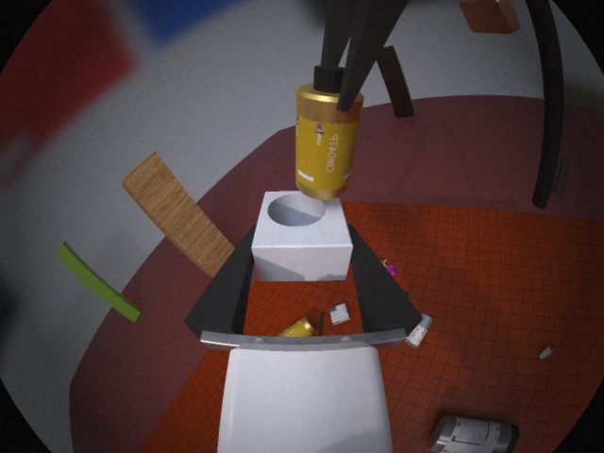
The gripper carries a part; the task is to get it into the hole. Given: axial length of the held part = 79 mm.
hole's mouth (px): [296, 208]
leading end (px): [321, 184]
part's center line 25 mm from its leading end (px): [324, 154]
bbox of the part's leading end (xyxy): [298, 170, 343, 199]
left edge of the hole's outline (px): [267, 208]
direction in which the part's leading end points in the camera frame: [-0.02, 0.62, 0.78]
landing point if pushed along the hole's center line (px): [320, 201]
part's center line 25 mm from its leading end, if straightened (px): [322, 150]
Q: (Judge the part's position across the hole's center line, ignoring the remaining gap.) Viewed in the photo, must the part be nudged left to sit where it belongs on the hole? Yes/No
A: Yes
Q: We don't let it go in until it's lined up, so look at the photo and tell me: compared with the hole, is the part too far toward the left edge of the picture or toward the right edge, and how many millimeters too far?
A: Toward the right edge, 17.3 mm
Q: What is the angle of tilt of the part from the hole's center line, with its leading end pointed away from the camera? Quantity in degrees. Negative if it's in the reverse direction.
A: 12
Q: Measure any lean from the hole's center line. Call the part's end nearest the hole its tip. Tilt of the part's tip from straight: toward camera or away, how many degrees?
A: Away, 12°
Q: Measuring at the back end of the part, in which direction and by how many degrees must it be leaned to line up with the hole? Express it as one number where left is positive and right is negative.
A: +2°
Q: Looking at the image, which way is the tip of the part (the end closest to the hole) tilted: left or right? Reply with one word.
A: left
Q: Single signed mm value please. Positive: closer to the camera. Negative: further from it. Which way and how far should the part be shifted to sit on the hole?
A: 9.2
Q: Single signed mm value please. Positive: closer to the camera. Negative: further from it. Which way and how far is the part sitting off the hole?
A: -9.2
